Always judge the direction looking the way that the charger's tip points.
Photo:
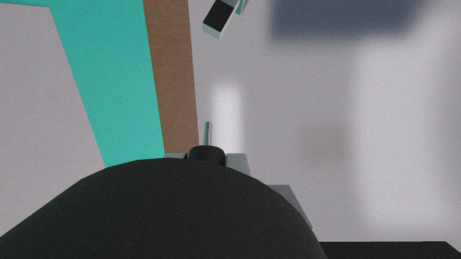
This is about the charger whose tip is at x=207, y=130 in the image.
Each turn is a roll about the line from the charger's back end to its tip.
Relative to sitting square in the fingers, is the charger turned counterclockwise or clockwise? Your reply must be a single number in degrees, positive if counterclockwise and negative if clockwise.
-8
